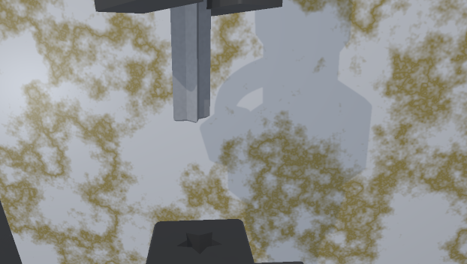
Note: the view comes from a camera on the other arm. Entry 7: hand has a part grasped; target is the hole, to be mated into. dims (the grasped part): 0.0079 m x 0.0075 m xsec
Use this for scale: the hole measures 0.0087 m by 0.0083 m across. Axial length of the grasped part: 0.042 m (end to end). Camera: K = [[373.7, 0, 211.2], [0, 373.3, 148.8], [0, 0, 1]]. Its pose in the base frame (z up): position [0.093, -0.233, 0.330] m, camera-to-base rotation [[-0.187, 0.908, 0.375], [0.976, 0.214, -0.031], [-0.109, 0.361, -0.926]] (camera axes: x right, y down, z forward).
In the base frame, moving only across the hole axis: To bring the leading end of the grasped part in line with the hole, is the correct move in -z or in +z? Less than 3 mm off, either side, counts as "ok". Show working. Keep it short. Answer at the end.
Move right ≈ 1.2 mm, along [-0.19, 0.97, -0.16]
Move away from the camera ≈ -11.9 mm, along [0.14, -0.14, -0.98]
z: 1.2 × -0.16 + -11.9 × -0.98 = 11.5 mm
Final answer: +z
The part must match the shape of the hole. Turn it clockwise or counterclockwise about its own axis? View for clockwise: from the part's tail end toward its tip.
Clockwise
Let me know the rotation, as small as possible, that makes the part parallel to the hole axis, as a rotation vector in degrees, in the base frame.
[2, -8, 2]
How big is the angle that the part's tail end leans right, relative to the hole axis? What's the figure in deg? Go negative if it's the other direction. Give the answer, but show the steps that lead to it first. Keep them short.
Tip at [190, 117]
20 mm back along its center line: [188, 15]
If it were straight, that would be at [187, 16]
The difference has a component of 1.7 px right
At about 5.27 px/mm, that's 1.7 / 5.27 = 0.3 mm
Its tail end leans asin(0.3 / 20) = 1° that way, so its tip points left
Final answer: 1
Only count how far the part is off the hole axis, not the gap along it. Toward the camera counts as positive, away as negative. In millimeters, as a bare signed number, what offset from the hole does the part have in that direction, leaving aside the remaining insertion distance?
-11.9
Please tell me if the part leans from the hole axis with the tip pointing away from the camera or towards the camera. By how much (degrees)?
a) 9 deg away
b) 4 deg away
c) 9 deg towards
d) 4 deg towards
a
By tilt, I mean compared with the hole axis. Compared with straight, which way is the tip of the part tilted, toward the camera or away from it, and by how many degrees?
Away from the camera, 9°
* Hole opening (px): [199, 241]
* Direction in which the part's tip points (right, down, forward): [-0.01, 0.92, 0.40]
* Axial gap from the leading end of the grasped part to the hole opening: 22.0 mm
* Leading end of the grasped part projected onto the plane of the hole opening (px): [192, 215]
